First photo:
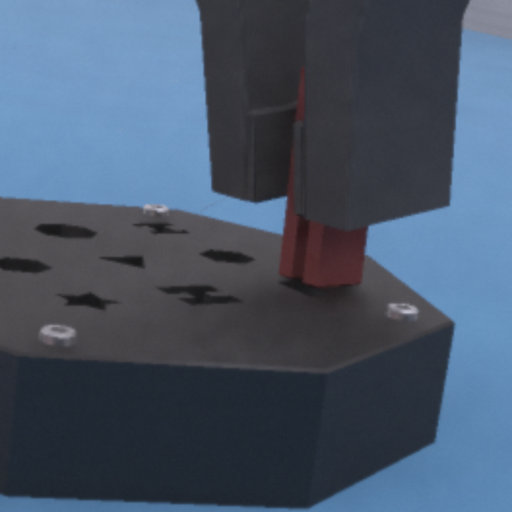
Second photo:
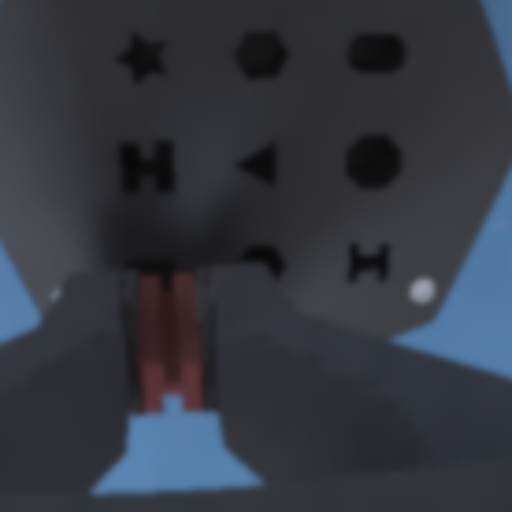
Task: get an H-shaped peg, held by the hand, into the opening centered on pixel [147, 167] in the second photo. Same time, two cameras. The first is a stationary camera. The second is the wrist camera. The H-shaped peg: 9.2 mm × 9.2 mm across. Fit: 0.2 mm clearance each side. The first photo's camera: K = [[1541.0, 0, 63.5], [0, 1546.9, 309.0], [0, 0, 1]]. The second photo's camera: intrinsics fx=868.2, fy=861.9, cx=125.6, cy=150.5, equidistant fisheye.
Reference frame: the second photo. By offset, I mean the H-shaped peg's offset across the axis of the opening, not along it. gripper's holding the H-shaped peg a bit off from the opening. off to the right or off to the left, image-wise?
to the right

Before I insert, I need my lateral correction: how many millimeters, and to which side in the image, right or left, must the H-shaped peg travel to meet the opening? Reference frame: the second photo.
5 mm, left

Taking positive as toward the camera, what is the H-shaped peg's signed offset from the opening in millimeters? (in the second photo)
-25 mm

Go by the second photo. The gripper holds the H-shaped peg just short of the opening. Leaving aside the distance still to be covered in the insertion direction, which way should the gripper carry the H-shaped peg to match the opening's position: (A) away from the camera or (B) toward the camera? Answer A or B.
B

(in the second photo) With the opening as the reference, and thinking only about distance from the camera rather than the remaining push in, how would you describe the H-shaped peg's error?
Further from the camera than the target

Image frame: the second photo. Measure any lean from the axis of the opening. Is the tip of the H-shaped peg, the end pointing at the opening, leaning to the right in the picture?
No

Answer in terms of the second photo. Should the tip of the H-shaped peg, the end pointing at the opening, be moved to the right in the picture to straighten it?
Yes
